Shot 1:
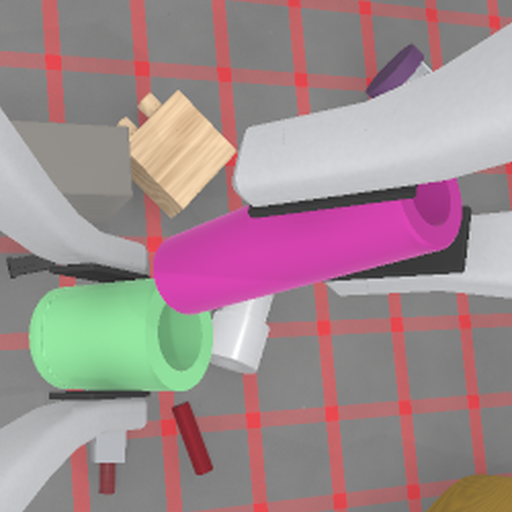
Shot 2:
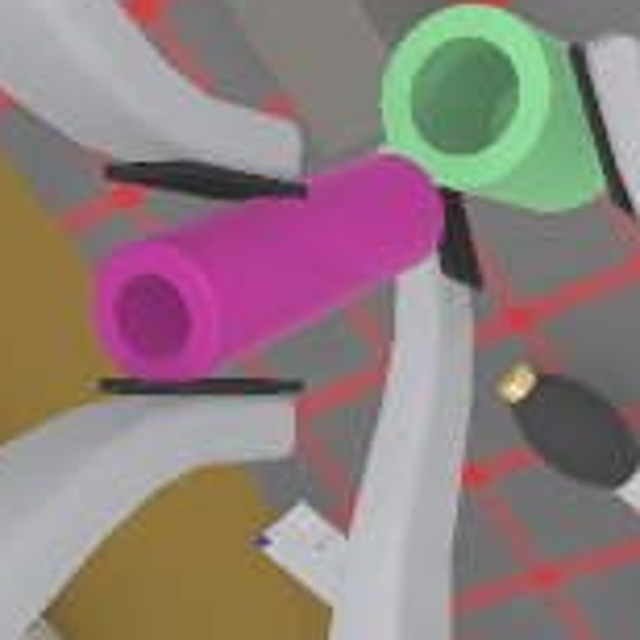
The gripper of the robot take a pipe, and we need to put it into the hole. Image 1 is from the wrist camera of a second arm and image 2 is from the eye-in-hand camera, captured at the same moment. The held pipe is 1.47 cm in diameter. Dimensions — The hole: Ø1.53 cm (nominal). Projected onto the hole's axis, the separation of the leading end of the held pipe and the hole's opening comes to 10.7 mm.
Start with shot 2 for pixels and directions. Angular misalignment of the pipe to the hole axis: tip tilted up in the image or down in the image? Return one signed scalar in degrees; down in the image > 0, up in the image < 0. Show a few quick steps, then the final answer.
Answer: Tip at (389, 212)
50 mm back along its center line: (153, 317)
If it were straight, that would be at (146, 163)
The difference has a component of 145.0 px down in the image
At about 10.58 px/mm, that's 145.0 / 10.58 = 13.7 mm
Its tail end leans asin(13.7 / 50) = 16° that way, so its tip points up in the image
Final answer: -16
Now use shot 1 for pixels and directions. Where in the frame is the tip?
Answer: (186, 274)
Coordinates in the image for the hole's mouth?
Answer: (181, 333)
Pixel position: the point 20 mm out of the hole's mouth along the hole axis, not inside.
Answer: (267, 330)
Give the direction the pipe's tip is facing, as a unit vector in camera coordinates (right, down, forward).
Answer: [-0.59, 0.14, 0.80]
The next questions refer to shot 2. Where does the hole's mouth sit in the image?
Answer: (463, 96)
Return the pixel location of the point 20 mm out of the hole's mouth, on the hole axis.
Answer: (391, 69)
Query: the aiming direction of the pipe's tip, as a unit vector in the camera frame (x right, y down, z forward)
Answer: [0.49, -0.26, 0.83]
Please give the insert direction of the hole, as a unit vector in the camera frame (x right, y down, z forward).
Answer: [0.50, 0.03, 0.86]
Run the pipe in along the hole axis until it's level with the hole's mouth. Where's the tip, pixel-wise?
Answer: (426, 220)
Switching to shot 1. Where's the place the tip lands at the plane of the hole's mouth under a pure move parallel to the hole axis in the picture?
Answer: (140, 279)
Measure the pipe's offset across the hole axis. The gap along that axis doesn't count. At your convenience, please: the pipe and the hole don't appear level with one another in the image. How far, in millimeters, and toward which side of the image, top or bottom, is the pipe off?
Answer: Toward the top, 11.1 mm
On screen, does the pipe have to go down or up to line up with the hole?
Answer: Down
